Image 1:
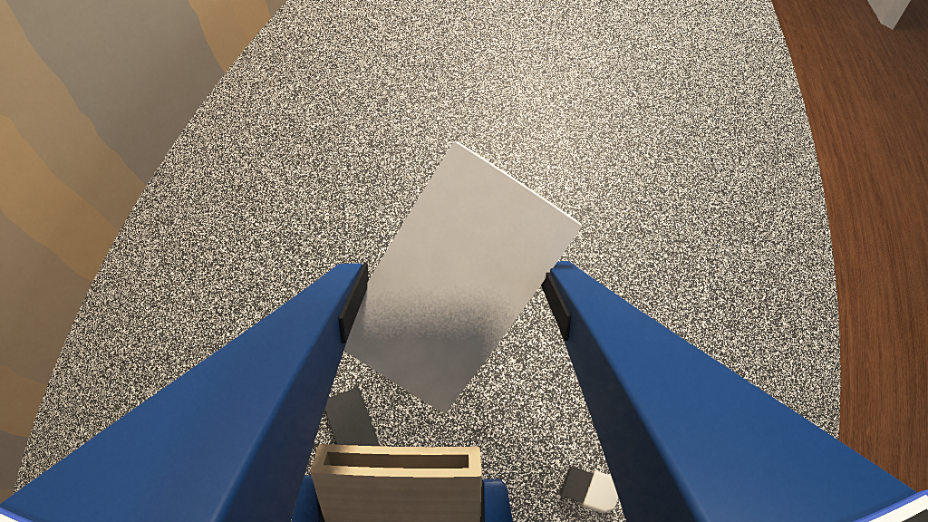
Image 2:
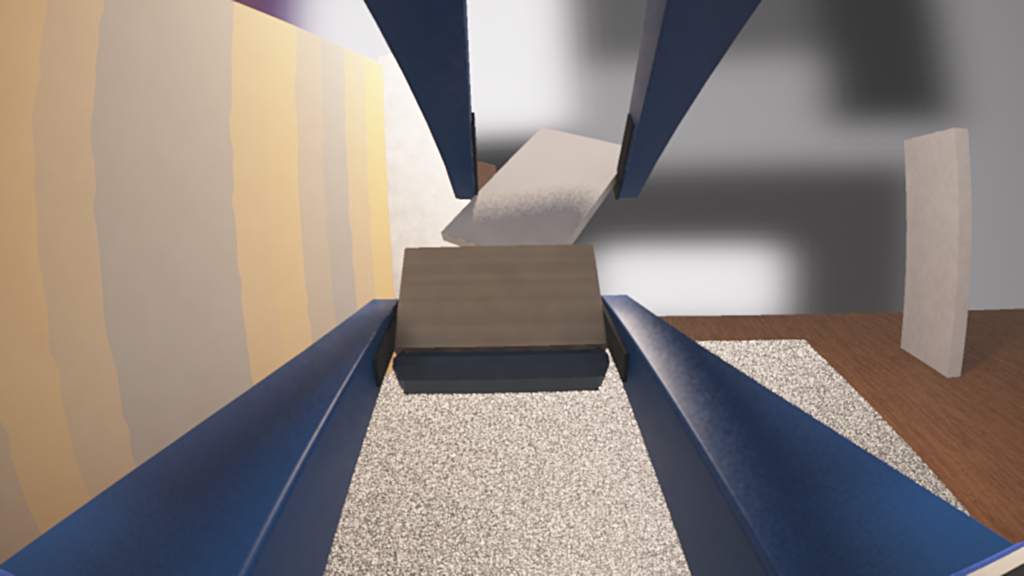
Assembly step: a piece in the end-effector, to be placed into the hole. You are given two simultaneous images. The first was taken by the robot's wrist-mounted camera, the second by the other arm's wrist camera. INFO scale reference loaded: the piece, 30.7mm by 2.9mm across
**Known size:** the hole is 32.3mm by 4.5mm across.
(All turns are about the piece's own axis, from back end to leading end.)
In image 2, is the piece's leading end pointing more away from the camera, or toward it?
toward

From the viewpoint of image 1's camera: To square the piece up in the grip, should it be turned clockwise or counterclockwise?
counterclockwise

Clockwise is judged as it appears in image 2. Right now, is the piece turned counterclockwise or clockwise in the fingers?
counterclockwise

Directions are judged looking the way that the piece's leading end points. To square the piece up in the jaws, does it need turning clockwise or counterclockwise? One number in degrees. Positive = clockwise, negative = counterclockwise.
-9

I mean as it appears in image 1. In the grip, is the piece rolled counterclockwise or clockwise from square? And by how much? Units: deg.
clockwise, 9°
